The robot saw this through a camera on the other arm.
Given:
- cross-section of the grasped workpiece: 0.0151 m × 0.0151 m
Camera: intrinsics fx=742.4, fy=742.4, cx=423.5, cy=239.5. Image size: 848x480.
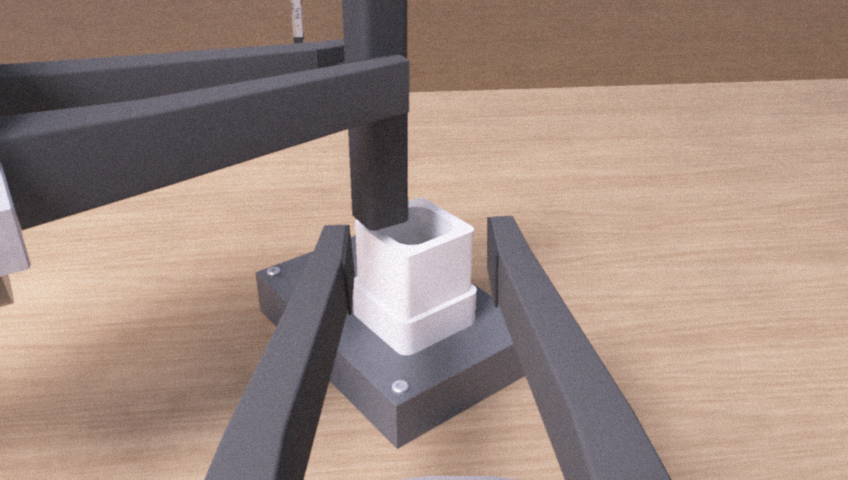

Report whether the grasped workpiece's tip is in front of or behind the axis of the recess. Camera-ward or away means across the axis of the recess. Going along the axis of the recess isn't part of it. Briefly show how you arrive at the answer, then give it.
Lower end at (380, 217), recess at (414, 225)
Gap along the axis ≈ 6.3 mm
Pushed straight in, it lands at (380, 233)
Its miss has a component of 8.2 px toward the viewer
Scale that way ≈ 1.49 px/mm
Offset = 8.2 / 1.49 = 5.5 mm
Final answer: in front
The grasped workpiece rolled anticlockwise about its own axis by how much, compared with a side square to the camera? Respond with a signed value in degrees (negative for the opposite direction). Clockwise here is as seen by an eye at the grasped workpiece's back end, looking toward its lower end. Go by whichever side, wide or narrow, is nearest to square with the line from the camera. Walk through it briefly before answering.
Across its lower end, its midline runs from (359, 223) to (399, 211)
Square to the camera, that would run from (356, 218) to (402, 216)
So it's rolled about 28° anticlockwise
Final answer: +28
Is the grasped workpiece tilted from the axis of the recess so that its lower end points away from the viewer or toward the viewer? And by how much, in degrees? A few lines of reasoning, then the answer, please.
If it were straight, the grasped workpiece would be seen about 61° from end-on
It's seen about 62° from end-on
Its back end leans 62 - 61 = 1° away from the viewer, so its lower end points toward the viewer
Final answer: 1° toward
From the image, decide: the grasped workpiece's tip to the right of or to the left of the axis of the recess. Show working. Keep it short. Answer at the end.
Lower end at (380, 217), recess at (414, 225)
Gap along the axis ≈ 6.3 mm
Pushed straight in, it lands at (380, 233)
Its miss has a component of 33.7 px to the left
Scale that way ≈ 2.97 px/mm
Offset = 33.7 / 2.97 = 11.3 mm
Final answer: left
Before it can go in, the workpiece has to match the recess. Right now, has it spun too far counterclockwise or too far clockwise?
clockwise
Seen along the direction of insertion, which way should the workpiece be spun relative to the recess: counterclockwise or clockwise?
It should be spun counterclockwise.
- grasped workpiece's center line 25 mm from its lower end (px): (378, 146)
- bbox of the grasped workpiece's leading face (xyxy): [349, 203, 411, 232]
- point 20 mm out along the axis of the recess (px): (414, 172)
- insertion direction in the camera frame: [-0.01, 0.86, 0.52]
